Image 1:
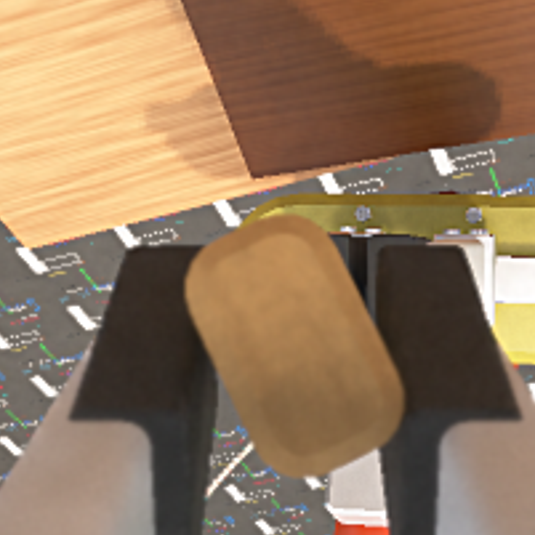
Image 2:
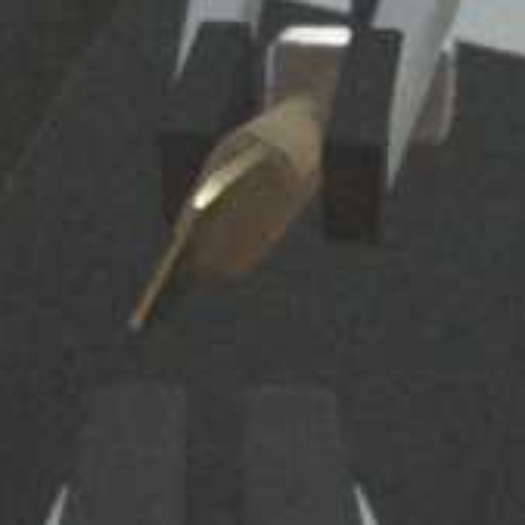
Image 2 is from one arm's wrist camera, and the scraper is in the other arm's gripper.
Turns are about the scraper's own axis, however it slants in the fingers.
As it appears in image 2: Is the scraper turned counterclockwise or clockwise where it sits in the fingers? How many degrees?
26 degrees clockwise

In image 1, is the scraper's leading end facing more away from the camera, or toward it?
away

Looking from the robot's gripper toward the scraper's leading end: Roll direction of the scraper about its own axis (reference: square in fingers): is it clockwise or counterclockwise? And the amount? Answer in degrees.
26 degrees counterclockwise
